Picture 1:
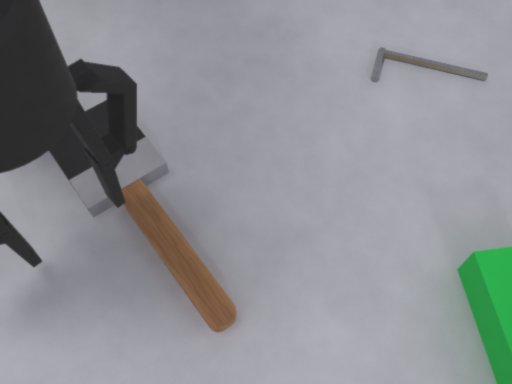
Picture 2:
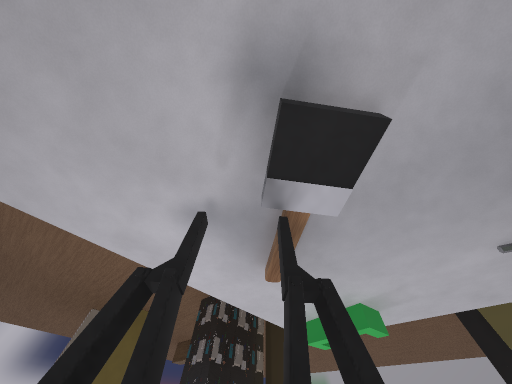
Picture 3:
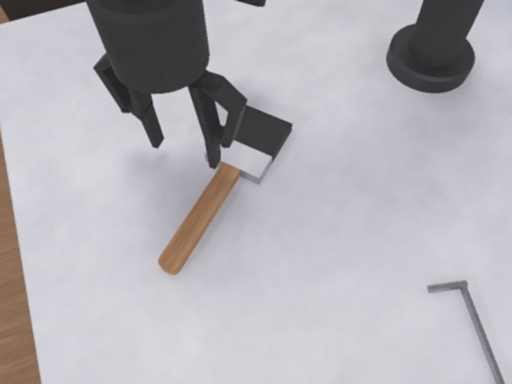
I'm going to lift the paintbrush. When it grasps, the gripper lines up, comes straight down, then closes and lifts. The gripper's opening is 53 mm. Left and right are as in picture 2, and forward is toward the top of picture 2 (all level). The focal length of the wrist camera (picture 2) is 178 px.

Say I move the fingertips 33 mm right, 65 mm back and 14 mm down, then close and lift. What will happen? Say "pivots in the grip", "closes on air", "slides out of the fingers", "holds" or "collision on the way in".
holds

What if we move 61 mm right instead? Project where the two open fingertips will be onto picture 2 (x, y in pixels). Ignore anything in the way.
[288, 220] and [361, 225]
